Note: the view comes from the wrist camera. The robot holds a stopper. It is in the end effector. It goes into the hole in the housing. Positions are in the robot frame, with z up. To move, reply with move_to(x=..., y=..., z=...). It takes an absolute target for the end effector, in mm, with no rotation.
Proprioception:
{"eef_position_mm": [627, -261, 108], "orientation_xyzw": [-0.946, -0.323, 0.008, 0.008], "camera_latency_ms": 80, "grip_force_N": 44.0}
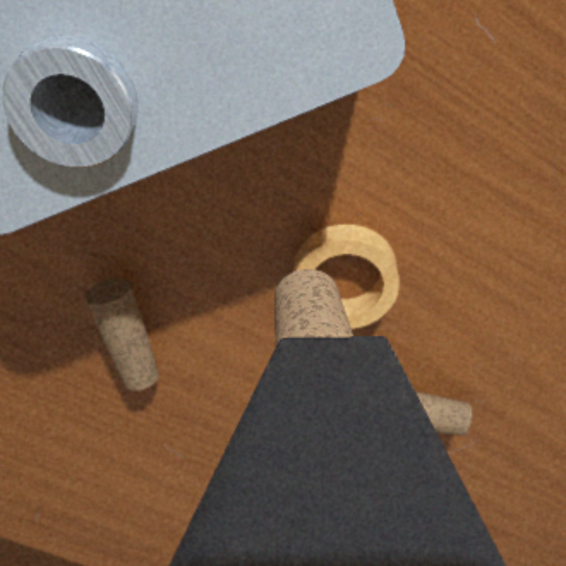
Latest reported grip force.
44.0 N
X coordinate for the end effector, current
627 mm
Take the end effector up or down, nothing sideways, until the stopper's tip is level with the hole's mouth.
move_to(x=627, y=-261, z=76)
